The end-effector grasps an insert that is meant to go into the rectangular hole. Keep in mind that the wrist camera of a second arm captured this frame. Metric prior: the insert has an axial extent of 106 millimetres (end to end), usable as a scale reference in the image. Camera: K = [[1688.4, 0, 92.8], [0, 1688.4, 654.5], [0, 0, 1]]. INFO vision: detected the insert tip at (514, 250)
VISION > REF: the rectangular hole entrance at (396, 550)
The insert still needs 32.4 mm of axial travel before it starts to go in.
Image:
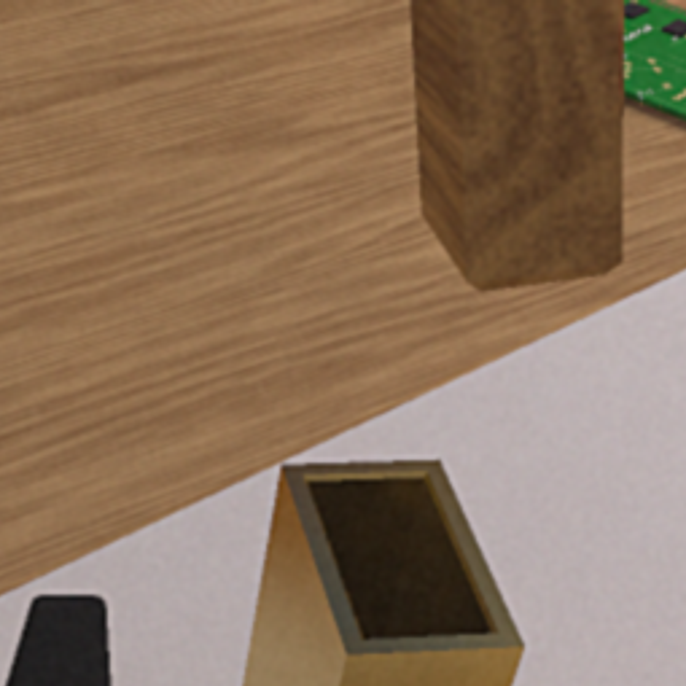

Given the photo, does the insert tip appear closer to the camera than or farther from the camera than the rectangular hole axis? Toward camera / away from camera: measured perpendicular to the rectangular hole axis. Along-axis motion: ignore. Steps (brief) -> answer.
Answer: Bottom at (514, 250), rectangular hole at (396, 550)
Gap along the axis ≈ 32.4 mm
Pushed straight in, it lands at (438, 537)
Its miss has a component of 21.9 px farther from the camera
Scale that way ≈ 6.25 px/mm
Offset = 21.9 / 6.25 = 3.5 mm
Answer: farther
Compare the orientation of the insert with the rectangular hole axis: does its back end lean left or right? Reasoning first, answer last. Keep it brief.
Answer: Bottom at (514, 250)
10 mm back along its center line: (511, 132)
If it were straight, that would be at (543, 142)
The difference has a component of 33.1 px left
At about 12.21 px/mm, that's 33.1 / 12.21 = 2.7 mm
Its back end leans asin(2.7 / 10) = 16° that way, so its bottom points right
Answer: left
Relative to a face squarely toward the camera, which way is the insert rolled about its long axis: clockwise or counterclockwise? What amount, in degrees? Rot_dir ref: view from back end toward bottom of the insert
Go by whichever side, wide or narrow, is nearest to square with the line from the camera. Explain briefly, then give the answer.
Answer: Across its bottom, its midline runs from (457, 257) to (572, 242)
Square to the camera, that would run from (456, 255) to (574, 245)
So it's rolled about 11° counterclockwise
Answer: 11 degrees counterclockwise
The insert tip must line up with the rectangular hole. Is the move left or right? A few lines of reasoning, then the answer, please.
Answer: Bottom at (514, 250), rectangular hole at (396, 550)
Gap along the axis ≈ 32.4 mm
Pushed straight in, it lands at (438, 537)
Its miss has a component of 37.7 px right
Scale that way ≈ 10.21 px/mm
Offset = 37.7 / 10.21 = 3.7 mm
Answer: left
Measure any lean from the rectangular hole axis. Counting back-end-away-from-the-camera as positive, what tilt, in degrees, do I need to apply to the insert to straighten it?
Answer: -12 degrees
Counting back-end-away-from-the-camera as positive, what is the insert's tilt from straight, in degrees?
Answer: 12 degrees
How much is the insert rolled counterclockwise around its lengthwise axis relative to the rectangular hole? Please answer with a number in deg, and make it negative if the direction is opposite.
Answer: -8
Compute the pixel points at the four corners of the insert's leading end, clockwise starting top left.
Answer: (436, 228), (545, 213), (604, 275), (480, 291)
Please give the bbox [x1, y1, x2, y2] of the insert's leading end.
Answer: [436, 213, 604, 291]
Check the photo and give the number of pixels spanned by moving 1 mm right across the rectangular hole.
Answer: 10.2
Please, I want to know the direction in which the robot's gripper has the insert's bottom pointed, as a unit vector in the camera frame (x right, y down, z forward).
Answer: [0.14, 0.88, 0.46]
